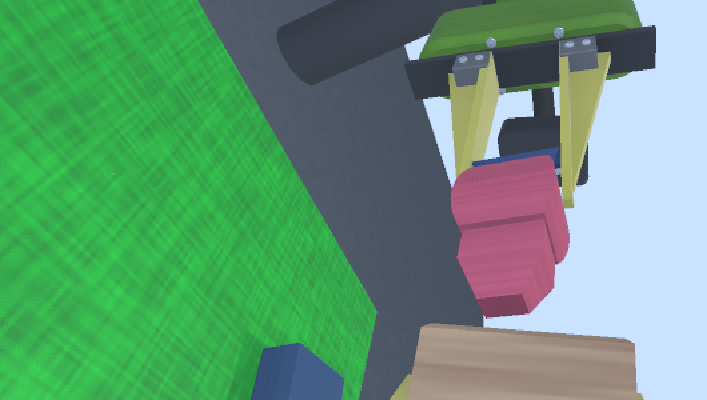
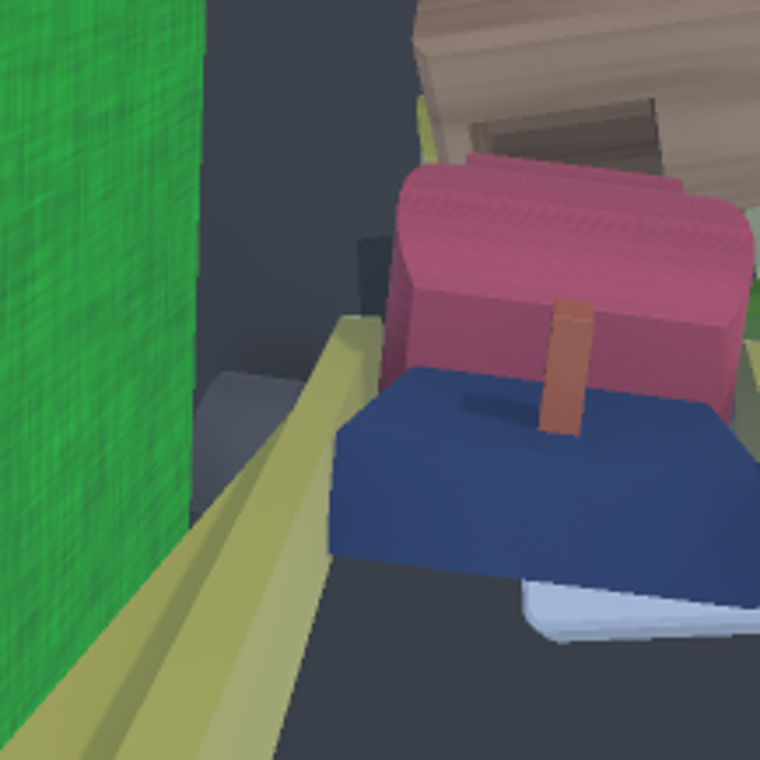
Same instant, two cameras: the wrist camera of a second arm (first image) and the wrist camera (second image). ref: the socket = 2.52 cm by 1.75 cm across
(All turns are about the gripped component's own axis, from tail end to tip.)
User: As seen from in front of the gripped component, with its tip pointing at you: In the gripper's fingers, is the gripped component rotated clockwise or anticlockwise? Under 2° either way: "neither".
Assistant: Anticlockwise
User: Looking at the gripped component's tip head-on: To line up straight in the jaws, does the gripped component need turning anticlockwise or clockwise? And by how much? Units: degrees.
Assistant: Clockwise, 4°
